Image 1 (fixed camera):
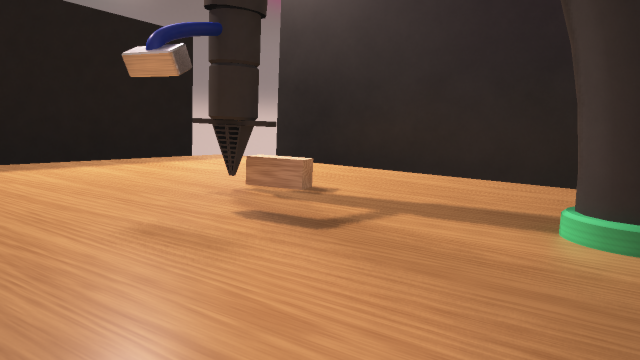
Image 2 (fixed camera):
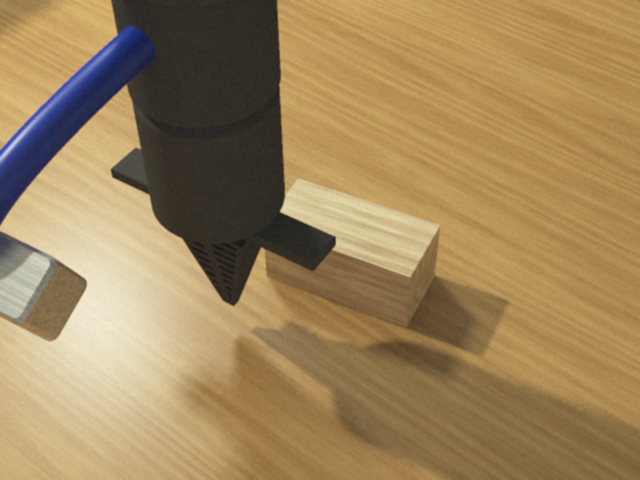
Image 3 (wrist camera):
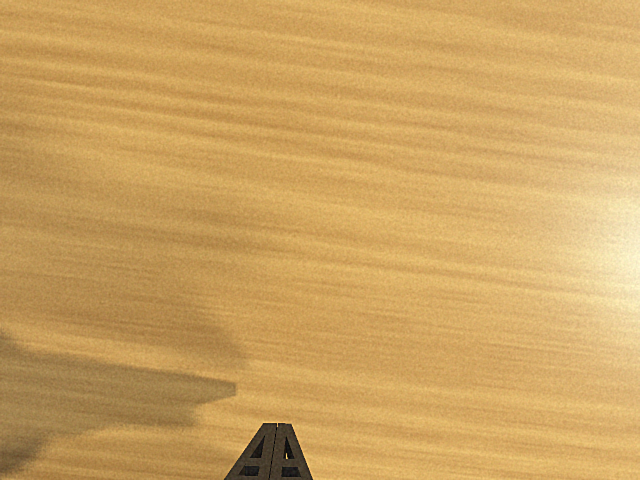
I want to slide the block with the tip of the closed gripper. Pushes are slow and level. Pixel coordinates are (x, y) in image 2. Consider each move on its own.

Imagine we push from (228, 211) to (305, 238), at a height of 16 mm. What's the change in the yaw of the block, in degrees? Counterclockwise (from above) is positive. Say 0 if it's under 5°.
0

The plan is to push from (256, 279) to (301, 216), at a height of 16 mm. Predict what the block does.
It slides, and turns clockwise by about 40° (seen from above).

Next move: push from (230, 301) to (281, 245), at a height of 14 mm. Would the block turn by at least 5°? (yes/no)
yes

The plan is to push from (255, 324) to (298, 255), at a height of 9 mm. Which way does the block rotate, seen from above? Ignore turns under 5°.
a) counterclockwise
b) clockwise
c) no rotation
b

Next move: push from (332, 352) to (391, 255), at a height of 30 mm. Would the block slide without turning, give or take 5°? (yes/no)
no

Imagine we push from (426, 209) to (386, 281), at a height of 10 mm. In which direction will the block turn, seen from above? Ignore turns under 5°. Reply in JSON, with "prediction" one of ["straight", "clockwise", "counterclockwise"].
{"prediction": "clockwise"}

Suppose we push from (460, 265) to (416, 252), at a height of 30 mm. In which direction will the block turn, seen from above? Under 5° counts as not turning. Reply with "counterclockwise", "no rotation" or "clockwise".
no rotation
